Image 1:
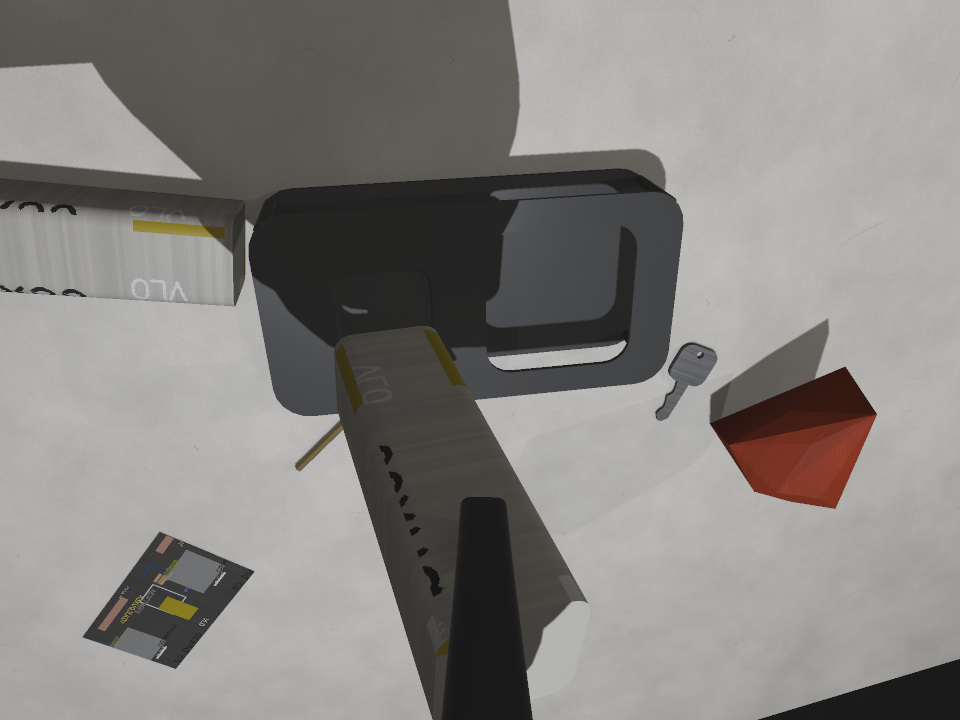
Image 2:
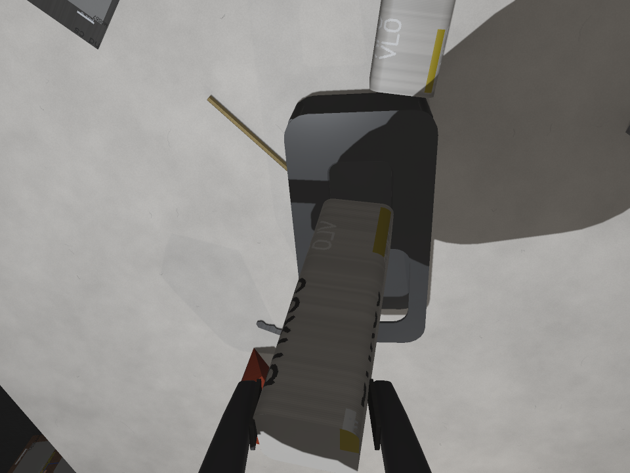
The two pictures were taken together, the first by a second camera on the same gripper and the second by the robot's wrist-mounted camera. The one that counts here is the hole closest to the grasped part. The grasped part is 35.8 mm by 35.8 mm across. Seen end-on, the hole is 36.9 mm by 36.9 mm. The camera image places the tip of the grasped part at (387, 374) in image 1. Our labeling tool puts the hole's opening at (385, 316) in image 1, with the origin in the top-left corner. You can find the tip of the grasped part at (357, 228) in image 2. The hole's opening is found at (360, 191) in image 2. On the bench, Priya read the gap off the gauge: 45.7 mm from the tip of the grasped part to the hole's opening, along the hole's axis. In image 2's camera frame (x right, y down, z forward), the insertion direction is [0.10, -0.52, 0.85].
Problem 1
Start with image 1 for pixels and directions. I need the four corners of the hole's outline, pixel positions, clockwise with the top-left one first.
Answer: (332, 277), (428, 269), (433, 353), (343, 361)
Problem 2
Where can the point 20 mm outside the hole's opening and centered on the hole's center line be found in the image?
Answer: (387, 338)
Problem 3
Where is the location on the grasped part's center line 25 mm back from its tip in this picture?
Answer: (406, 418)
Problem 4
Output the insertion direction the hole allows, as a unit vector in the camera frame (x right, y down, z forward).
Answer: [-0.15, -0.47, 0.87]
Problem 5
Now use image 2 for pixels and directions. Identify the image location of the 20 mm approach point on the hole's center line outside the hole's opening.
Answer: (359, 207)
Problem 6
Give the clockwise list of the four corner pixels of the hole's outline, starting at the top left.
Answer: (328, 163), (391, 162), (391, 218), (331, 218)
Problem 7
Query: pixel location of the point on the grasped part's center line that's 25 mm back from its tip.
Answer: (349, 262)
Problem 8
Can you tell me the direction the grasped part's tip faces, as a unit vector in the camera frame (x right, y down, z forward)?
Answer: [0.22, -0.66, 0.72]
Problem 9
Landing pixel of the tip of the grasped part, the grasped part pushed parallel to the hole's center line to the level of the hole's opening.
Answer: (358, 190)
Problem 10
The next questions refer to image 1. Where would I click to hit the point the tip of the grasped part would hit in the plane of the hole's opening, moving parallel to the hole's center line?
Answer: (382, 319)
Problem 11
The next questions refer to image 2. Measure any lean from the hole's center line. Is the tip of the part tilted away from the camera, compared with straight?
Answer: No
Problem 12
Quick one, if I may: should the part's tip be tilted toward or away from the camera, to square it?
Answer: Away
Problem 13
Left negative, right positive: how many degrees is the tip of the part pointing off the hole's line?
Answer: 7°
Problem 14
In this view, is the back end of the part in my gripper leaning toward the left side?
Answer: Yes
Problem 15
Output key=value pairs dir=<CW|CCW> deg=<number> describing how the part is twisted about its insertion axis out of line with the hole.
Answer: dir=CW deg=4
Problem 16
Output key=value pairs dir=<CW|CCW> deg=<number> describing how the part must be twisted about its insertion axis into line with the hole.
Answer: dir=CCW deg=4
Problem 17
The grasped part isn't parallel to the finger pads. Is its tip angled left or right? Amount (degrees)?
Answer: 12° right
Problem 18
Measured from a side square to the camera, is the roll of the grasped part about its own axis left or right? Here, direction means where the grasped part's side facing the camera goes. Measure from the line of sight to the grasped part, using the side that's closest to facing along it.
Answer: left
